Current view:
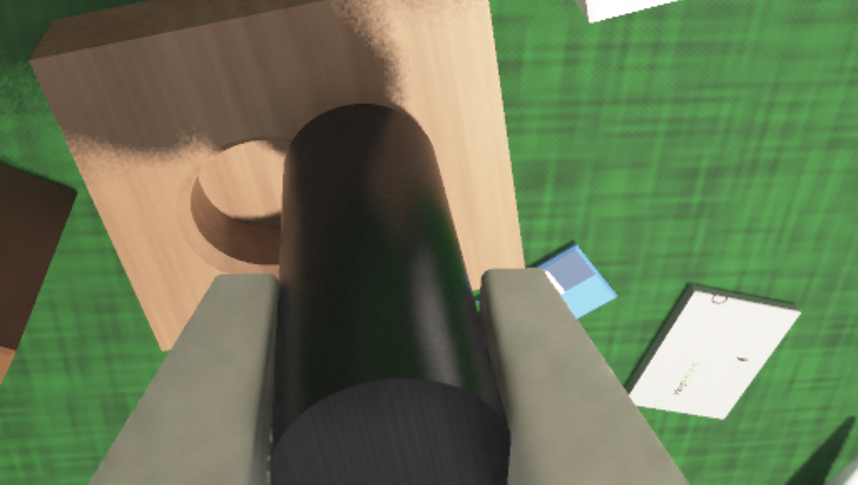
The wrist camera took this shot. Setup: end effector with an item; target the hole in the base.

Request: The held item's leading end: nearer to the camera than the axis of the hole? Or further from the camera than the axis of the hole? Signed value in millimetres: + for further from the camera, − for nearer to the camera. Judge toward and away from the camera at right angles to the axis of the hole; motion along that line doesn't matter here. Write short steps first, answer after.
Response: Leading end at x=360, y=172, hole at x=269, y=213
Gap along the axis ≈ 2.2 mm
Pushed straight in, it lands at x=359, y=163
Its miss has a component of 47.5 px nearer to the camera
Scale that way ≈ 5.33 px/mm
Offset = 47.5 / 5.33 = 8.9 mm
So: -8.9
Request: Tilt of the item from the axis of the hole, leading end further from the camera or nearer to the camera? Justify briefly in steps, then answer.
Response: Leading end at x=360, y=172
50 mm back along its center line: x=391, y=446
If it were straight, that would be at x=387, y=469
The difference has a component of 22.0 px nearer to the camera
At about 6.76 px/mm, that's 22.0 / 6.76 = 3.3 mm
Its back end leans asin(3.3 / 50) = 4° that way, so its leading end points further from the camera
So: Further
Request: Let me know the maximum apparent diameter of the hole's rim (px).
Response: 159
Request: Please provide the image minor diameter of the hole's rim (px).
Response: 125
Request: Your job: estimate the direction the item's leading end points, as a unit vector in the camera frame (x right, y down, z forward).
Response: [-0.09, -0.44, 0.89]
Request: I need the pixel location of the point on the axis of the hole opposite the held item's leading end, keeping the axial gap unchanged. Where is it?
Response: x=269, y=221
